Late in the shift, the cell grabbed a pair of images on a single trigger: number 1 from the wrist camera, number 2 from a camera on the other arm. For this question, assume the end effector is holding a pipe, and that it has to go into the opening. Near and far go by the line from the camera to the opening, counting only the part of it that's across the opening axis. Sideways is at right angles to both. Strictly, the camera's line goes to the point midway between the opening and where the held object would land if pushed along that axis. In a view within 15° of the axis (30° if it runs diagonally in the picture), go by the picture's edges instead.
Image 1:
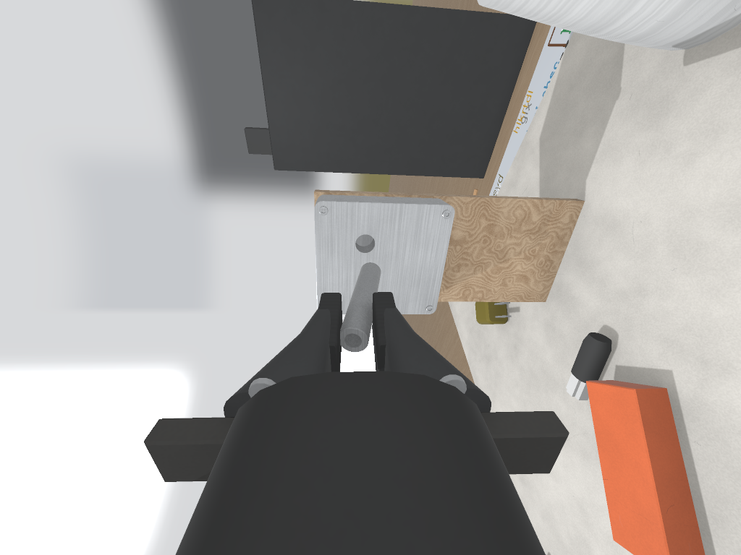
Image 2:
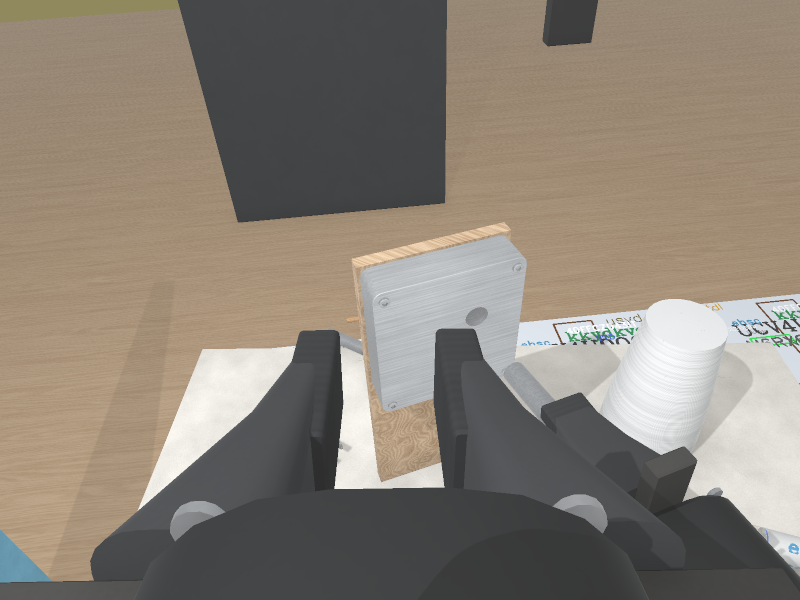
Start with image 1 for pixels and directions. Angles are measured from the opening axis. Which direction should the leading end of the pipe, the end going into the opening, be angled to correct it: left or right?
left
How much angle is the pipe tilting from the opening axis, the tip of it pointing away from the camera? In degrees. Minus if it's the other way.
3
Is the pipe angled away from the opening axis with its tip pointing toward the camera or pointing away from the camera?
away
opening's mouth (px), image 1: (365, 243)
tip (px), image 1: (370, 271)
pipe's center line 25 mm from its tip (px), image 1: (364, 296)
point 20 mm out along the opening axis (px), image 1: (368, 255)
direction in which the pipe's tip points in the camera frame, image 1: [0.14, -0.44, 0.89]
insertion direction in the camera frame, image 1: [-0.07, -0.44, 0.89]
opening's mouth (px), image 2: (476, 316)
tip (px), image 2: (513, 371)
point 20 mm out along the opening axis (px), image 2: (494, 342)
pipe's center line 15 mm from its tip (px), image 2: (530, 390)
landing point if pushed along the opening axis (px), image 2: (476, 316)
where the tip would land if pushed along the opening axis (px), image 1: (364, 244)
